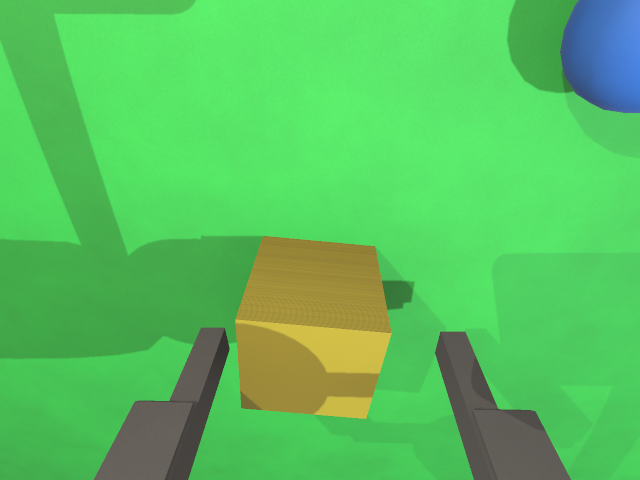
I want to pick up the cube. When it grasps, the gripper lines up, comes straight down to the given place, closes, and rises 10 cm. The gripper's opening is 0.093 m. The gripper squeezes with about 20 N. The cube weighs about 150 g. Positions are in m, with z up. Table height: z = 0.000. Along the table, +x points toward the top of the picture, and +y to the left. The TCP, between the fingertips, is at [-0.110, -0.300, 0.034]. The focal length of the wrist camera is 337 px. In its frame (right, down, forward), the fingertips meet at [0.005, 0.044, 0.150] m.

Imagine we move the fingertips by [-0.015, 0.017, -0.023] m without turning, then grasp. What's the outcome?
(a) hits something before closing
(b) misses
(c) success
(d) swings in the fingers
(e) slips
c

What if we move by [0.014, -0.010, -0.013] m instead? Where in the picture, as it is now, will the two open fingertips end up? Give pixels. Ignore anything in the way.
[252, 295] and [458, 298]
